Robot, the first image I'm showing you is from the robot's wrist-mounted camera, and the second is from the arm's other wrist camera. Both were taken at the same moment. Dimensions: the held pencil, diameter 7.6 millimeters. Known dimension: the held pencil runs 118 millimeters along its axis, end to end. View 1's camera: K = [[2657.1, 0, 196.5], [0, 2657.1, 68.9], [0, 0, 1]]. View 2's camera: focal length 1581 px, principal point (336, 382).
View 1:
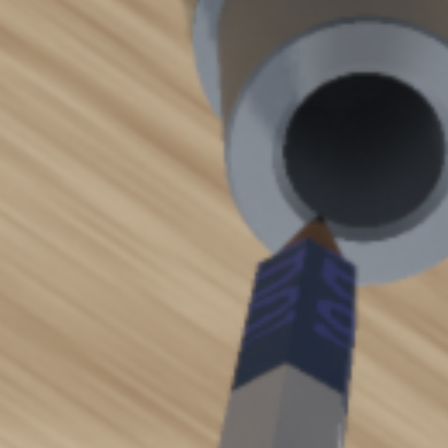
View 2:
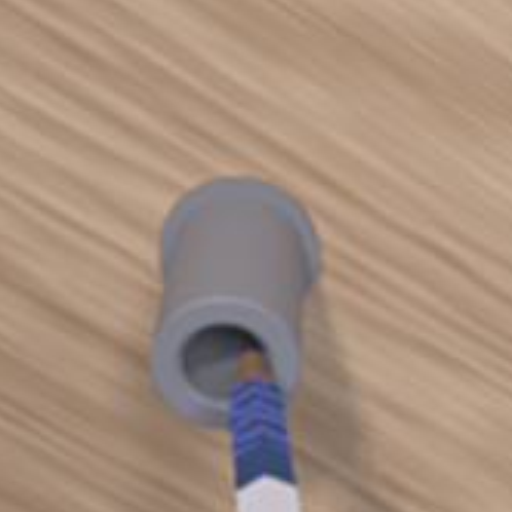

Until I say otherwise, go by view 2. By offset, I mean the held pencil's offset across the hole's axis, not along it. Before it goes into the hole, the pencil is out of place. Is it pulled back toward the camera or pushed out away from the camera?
Pulled back

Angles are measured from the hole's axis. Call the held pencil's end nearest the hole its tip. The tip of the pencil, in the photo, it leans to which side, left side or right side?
left

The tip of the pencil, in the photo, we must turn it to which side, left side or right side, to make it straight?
right

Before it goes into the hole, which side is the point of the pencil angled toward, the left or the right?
It's angled toward the left.

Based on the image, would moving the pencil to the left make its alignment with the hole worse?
No

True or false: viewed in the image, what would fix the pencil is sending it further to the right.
False

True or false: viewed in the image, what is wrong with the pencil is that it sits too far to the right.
True
